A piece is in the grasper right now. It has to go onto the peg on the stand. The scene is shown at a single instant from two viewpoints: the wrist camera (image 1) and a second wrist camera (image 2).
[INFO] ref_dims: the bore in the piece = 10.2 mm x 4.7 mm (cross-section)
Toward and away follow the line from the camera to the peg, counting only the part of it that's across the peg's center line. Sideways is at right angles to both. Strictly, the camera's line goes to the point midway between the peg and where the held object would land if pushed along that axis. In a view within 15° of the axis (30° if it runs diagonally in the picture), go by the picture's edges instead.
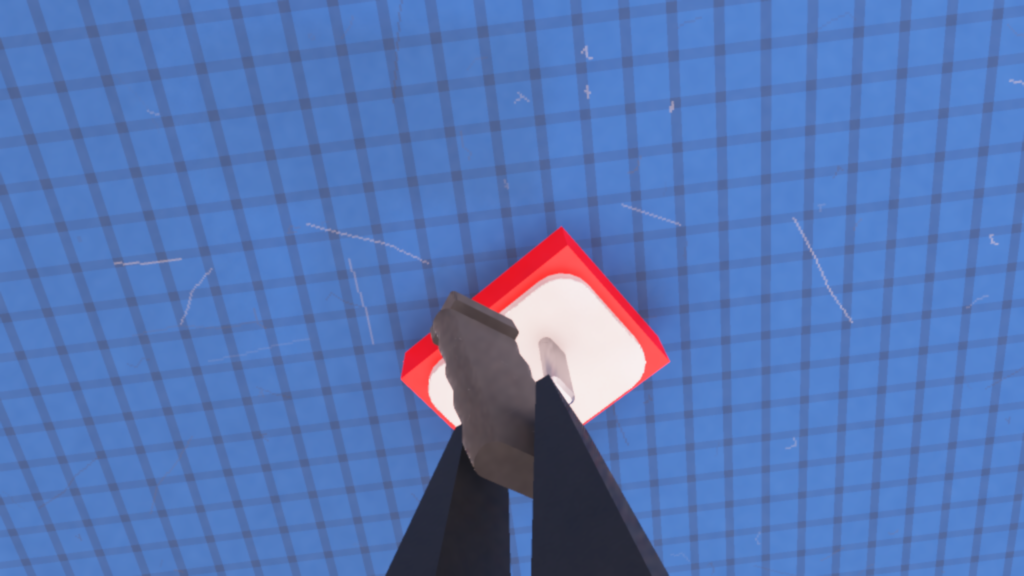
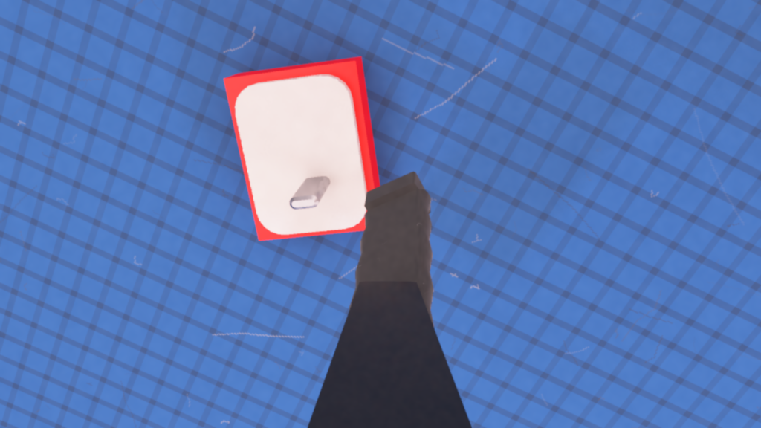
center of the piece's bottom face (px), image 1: (471, 325)
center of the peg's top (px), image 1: (560, 393)
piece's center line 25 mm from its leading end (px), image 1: (486, 363)
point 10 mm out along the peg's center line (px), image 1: (564, 413)
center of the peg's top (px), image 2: (303, 203)
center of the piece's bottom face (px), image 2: (398, 196)
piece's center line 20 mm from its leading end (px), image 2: (395, 229)
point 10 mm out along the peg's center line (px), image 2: (296, 213)
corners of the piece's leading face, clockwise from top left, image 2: (365, 192), (414, 170), (431, 200), (382, 220)
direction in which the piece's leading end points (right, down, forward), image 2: [0.06, -0.49, 0.87]
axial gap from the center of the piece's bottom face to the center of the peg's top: 9 mm
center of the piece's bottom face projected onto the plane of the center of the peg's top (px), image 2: (399, 188)
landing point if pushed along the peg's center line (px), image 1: (471, 311)
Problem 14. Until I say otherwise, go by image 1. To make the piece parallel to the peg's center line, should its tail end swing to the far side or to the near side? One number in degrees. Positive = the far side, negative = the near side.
+6
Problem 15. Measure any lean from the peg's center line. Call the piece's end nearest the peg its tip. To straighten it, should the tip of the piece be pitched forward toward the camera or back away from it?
The tip should be pitched forward toward the camera.
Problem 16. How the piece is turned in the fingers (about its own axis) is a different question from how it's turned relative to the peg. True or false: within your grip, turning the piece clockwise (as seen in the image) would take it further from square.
False
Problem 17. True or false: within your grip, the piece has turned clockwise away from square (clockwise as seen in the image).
False
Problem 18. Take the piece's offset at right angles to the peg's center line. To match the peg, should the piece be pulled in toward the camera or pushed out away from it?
Pushed out
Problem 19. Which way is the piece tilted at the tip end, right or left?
Left
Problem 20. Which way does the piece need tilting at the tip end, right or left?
Right
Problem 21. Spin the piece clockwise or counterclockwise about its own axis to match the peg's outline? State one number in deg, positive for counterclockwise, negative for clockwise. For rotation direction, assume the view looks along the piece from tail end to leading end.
-19
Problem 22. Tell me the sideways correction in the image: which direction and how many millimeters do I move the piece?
Right, 20 mm
